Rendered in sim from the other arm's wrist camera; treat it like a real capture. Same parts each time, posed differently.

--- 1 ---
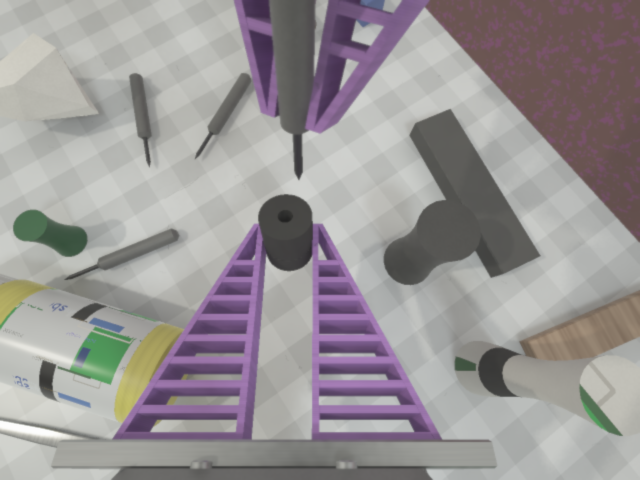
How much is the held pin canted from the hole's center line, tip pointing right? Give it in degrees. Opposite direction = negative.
-1.0
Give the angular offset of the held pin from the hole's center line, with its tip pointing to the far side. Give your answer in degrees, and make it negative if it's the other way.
0.7
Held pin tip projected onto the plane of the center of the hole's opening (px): (301, 215)
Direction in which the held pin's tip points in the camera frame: [-0.02, 0.47, 0.88]
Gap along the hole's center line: 18 mm

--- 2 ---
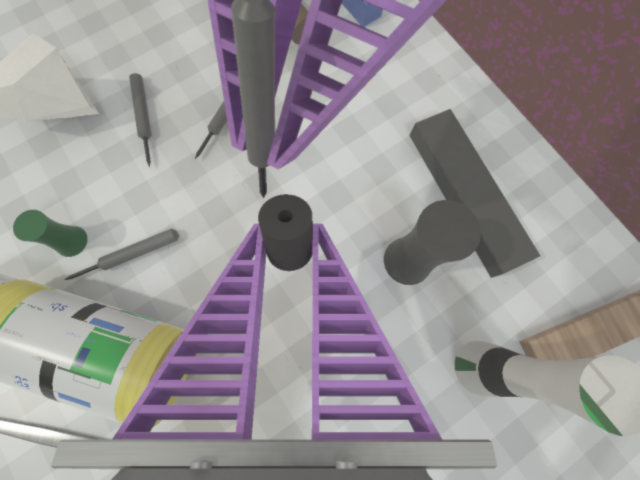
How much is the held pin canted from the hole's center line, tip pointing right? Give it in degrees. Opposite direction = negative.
-5.0
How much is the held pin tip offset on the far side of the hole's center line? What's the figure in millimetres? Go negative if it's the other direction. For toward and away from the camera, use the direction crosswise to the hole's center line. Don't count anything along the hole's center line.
8
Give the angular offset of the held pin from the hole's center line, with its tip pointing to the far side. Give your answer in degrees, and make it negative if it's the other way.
4.2
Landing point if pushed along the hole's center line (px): (264, 199)
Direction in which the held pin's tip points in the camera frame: [-0.10, 0.43, 0.90]
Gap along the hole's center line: 1 mm

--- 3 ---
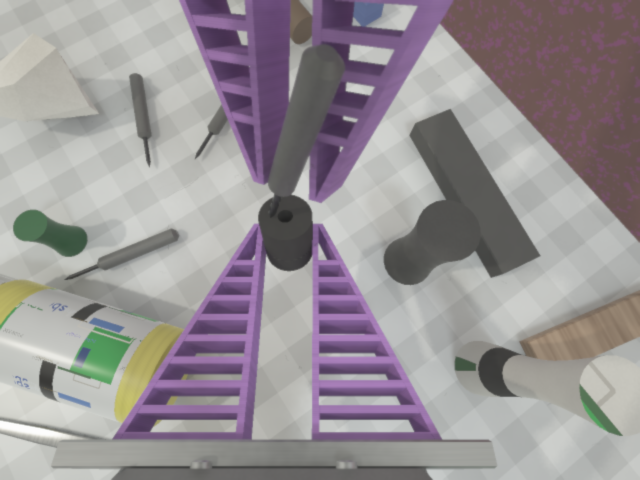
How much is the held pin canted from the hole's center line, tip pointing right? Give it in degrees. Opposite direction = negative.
-13.5
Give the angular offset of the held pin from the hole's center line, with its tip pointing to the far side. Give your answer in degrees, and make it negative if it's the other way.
9.6
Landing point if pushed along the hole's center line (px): (270, 217)
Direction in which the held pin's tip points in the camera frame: [-0.26, 0.36, 0.90]
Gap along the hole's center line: 0 mm

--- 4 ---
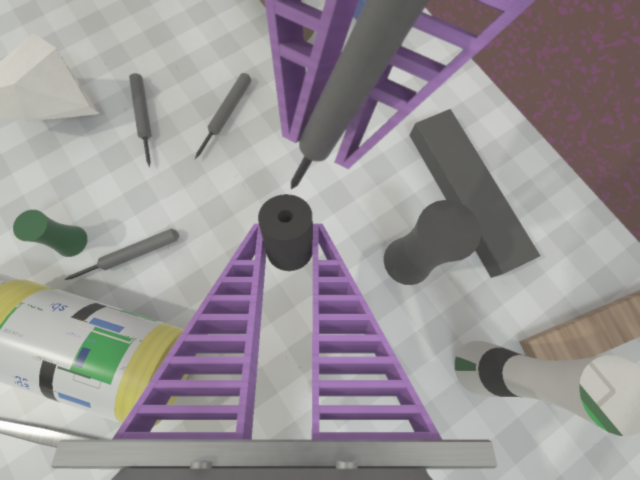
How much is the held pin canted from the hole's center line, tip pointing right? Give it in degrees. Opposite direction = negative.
-17.2
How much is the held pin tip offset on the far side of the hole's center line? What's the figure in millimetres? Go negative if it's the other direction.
-2
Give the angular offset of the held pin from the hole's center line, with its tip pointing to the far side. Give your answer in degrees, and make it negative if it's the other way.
11.3
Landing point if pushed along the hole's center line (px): (294, 220)
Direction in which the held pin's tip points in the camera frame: [-0.32, 0.32, 0.89]
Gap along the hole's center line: 16 mm

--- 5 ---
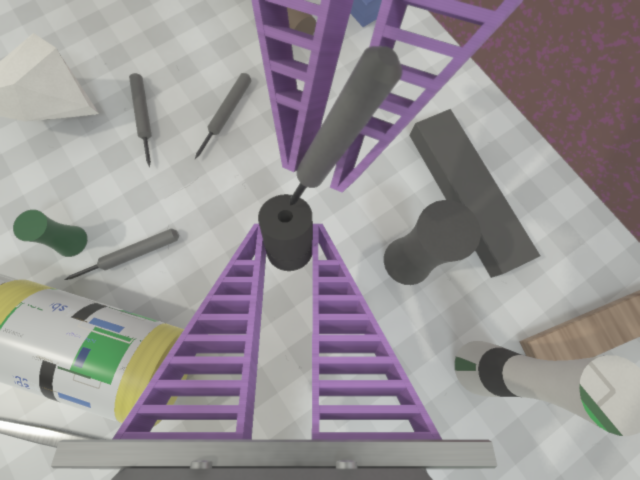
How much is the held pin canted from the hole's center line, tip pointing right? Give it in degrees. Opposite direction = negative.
-16.8
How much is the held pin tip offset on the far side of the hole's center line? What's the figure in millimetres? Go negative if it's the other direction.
3
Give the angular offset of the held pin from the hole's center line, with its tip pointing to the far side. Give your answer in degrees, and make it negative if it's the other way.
13.6
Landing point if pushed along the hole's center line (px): (290, 208)
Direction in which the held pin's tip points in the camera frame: [-0.32, 0.28, 0.91]
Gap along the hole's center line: 2 mm

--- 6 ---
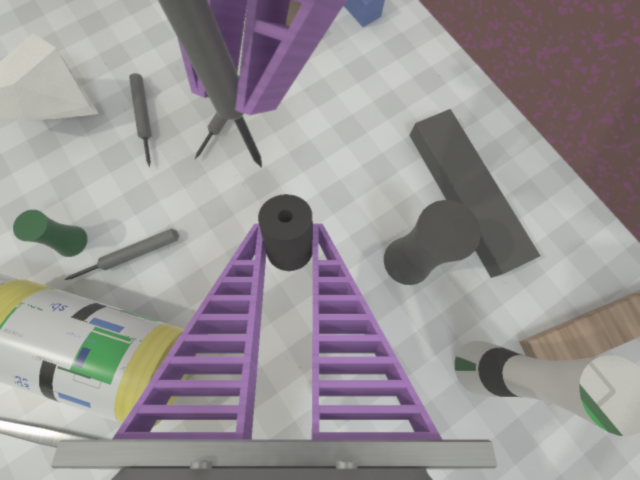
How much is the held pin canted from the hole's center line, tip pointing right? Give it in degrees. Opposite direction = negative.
10.0
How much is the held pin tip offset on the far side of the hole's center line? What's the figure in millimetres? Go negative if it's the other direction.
4
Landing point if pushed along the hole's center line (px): (269, 209)
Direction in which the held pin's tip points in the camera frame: [0.17, 0.46, 0.87]
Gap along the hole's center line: 20 mm

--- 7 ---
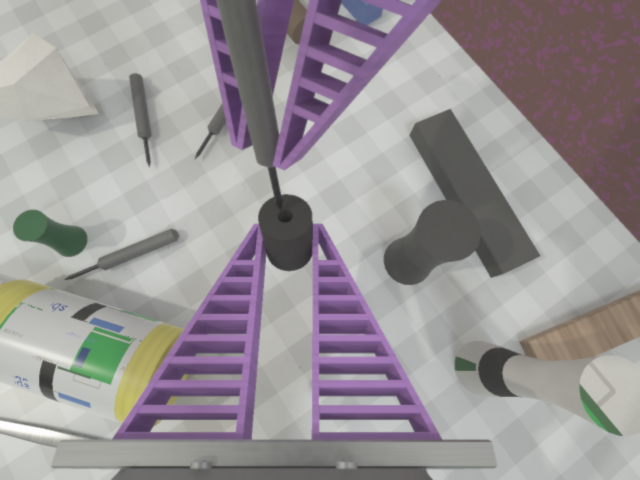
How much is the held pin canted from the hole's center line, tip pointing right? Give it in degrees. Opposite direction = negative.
2.6
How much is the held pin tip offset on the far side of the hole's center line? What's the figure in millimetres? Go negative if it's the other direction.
2
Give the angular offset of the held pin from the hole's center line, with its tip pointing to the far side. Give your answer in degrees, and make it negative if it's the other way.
-10.8
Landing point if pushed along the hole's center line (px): (280, 210)
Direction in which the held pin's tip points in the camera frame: [0.07, 0.62, 0.78]
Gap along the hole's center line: 0 mm

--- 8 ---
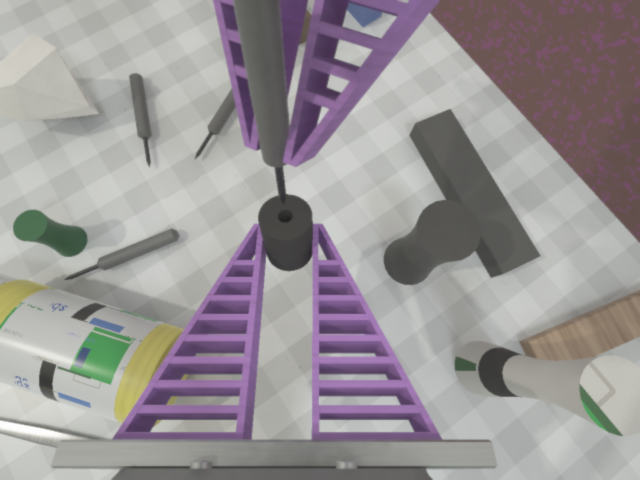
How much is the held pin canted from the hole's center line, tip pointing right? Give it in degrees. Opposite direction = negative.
0.0
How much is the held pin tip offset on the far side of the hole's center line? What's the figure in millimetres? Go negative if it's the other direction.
0
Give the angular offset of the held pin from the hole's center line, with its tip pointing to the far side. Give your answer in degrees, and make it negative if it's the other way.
0.0
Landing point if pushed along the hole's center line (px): (285, 216)
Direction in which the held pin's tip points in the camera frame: [0.00, 0.48, 0.88]
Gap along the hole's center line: 7 mm
